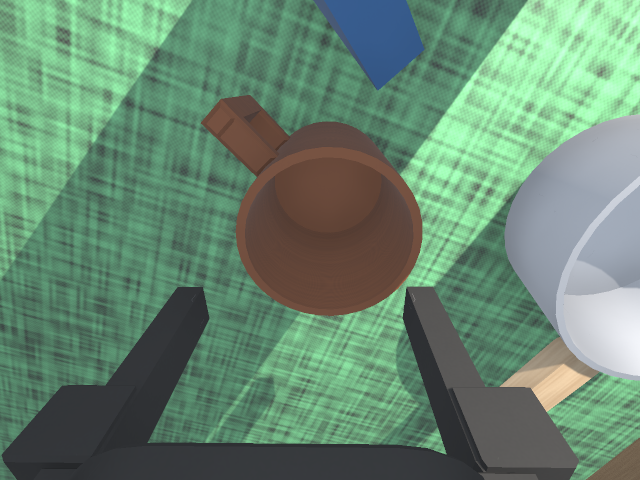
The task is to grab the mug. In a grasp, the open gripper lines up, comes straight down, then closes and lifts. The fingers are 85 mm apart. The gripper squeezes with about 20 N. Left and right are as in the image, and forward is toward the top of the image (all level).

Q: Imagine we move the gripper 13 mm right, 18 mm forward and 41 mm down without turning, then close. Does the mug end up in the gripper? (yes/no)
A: yes

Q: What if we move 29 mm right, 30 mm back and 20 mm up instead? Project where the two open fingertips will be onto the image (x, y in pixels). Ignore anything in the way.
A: (271, 389) and (477, 390)
